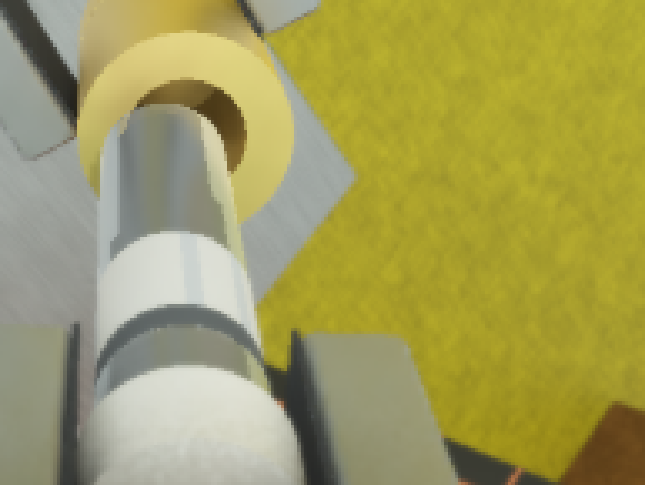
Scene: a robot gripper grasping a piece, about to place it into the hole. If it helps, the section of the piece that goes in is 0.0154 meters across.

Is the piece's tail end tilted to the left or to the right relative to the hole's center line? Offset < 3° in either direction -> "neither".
neither
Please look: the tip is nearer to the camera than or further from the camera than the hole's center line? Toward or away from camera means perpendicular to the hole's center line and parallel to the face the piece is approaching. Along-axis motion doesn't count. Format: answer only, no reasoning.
Nearer
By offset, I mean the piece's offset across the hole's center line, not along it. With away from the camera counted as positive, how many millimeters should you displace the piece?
1.8 mm
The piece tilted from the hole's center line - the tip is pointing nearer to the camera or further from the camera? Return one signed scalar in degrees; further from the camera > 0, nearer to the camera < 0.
-1
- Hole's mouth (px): (185, 138)
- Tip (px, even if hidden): (162, 159)
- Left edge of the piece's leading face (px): (107, 168)
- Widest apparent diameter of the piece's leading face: 112 px
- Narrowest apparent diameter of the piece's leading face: 104 px
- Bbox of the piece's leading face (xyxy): [107, 106, 218, 211]
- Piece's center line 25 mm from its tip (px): (169, 240)
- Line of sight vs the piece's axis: 21°
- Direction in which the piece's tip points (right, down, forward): [-0.01, -0.38, 0.92]
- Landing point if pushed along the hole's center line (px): (158, 129)
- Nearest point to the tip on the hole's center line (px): (192, 168)
